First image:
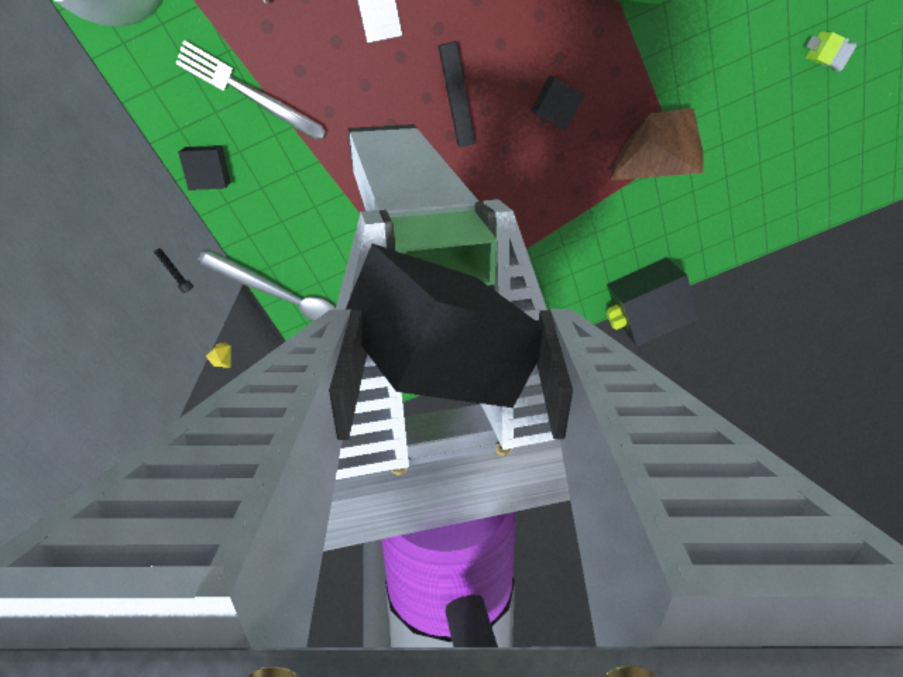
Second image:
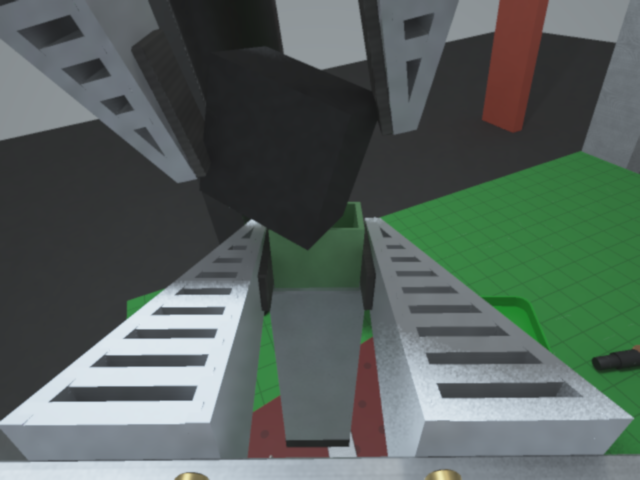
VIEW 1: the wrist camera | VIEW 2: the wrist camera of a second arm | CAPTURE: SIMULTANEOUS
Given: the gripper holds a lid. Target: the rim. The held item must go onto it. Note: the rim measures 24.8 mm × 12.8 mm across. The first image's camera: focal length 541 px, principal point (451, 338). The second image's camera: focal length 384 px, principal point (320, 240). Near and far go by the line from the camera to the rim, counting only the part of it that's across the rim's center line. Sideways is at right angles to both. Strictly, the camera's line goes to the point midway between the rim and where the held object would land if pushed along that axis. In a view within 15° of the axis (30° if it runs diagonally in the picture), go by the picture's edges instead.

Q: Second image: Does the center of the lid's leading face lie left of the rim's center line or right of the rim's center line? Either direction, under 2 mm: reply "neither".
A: Left
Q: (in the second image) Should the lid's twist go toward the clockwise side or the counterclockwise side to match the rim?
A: counterclockwise
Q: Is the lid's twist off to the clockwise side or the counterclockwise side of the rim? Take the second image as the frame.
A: clockwise
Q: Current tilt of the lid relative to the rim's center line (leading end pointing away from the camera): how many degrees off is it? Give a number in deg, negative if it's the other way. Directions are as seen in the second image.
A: -1
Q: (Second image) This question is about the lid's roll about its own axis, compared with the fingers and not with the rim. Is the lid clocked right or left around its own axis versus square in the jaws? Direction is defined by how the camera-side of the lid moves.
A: Left
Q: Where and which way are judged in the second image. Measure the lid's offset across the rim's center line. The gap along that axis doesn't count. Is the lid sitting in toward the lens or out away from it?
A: in
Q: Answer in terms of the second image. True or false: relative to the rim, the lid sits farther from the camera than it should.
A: False
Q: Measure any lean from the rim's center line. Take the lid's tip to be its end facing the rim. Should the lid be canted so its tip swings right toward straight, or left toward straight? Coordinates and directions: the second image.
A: Right
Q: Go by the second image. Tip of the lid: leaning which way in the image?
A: Left
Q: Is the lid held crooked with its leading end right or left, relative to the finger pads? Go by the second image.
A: Left
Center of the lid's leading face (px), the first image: (412, 296)
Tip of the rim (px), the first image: (449, 267)
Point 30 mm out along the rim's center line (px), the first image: (482, 328)
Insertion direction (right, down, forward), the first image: [-0.24, -0.53, 0.81]
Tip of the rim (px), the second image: (316, 215)
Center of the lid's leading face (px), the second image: (273, 204)
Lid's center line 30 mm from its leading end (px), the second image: (300, 86)
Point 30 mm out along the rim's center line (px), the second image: (315, 105)
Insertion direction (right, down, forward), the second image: [0.00, 0.77, 0.64]
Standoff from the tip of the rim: 0.0060 m
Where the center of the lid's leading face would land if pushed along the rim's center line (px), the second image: (275, 223)
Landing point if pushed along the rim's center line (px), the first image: (407, 285)
